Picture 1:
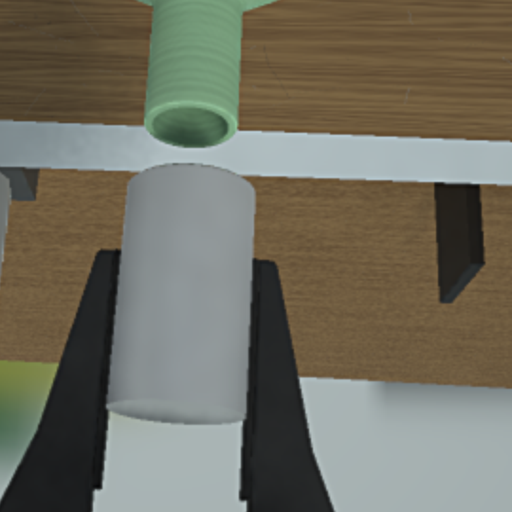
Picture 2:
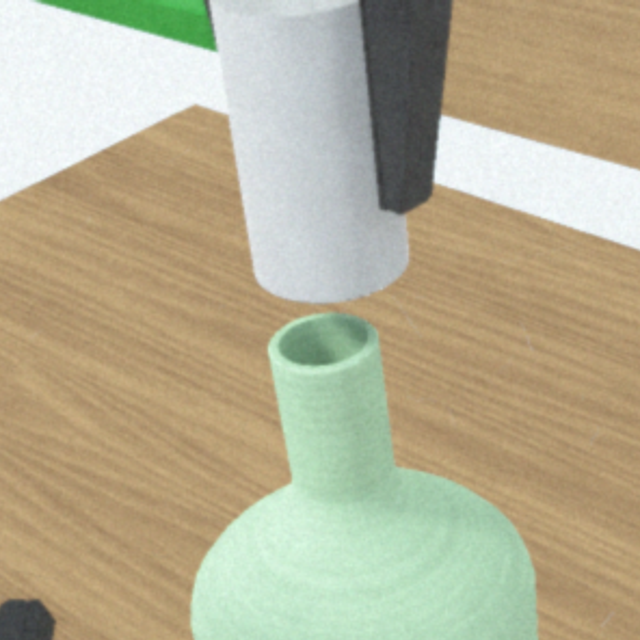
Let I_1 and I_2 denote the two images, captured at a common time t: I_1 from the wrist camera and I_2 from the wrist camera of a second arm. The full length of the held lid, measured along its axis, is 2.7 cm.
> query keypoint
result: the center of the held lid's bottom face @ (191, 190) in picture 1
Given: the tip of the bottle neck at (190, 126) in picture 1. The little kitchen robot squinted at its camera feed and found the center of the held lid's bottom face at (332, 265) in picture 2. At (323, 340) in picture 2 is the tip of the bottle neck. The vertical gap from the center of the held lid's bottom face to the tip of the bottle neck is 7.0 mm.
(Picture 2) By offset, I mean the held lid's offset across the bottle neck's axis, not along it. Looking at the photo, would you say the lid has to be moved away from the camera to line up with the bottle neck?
No

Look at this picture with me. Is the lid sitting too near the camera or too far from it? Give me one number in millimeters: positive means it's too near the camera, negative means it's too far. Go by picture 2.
-2.4 mm

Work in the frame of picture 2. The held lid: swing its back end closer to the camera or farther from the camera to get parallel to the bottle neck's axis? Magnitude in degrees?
0°

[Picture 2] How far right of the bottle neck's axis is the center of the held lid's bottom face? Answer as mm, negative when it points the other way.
2.1
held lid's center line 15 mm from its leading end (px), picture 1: (183, 307)
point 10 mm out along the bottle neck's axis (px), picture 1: (185, 201)
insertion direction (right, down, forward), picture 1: [0.07, -0.94, 0.34]
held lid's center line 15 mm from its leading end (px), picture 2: (314, 121)
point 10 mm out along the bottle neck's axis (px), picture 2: (309, 253)
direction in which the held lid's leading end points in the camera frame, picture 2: [0.07, 0.73, 0.68]
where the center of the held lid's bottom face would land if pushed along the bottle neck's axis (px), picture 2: (340, 325)
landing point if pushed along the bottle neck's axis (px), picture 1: (194, 139)

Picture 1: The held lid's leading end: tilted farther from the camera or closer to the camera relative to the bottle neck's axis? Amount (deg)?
1° closer

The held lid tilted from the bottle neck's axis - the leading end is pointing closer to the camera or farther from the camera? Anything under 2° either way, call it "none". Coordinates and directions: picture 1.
none

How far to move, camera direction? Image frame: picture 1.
3.1 mm toward the camera.

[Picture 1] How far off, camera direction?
3.1 mm too far from the camera.
